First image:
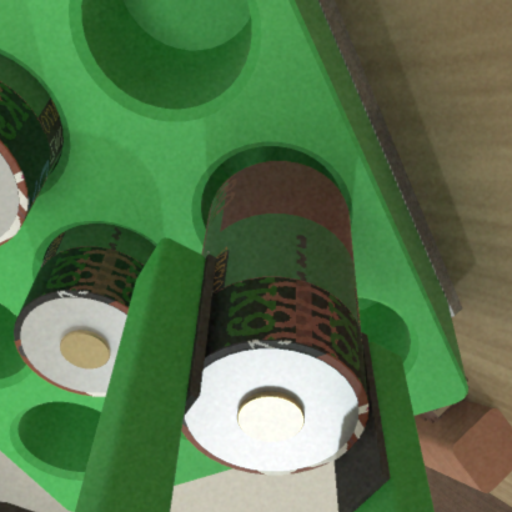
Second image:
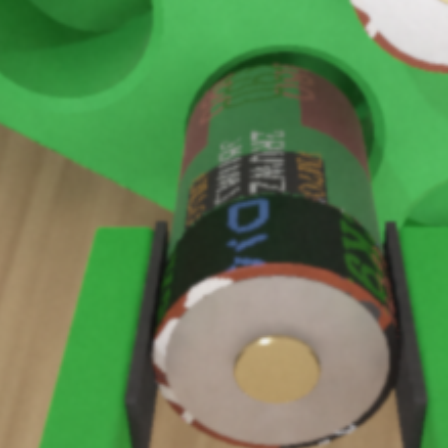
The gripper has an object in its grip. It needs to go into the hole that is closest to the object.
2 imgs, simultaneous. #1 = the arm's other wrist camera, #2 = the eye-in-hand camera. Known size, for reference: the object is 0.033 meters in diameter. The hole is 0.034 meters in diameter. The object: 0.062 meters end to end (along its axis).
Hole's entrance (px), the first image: (271, 216)
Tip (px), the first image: (279, 224)
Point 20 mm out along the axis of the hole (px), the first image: (268, 266)
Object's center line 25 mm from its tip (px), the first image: (276, 288)
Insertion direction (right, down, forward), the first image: [0.03, -0.66, 0.75]
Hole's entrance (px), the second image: (284, 141)
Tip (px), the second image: (274, 147)
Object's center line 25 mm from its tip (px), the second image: (275, 220)
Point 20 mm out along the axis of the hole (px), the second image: (285, 195)
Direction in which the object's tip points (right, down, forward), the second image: [-0.01, -0.59, 0.81]
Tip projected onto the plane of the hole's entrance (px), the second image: (274, 142)
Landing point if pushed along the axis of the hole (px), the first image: (279, 220)
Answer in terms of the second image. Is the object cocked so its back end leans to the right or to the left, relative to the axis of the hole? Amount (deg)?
0 degrees
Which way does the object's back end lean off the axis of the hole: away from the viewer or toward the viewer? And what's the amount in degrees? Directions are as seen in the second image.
1 degree away
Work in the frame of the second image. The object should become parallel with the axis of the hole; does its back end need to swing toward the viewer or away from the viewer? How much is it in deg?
1 degree toward
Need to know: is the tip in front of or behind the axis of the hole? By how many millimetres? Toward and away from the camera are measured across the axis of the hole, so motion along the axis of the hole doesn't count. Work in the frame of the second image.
0 mm
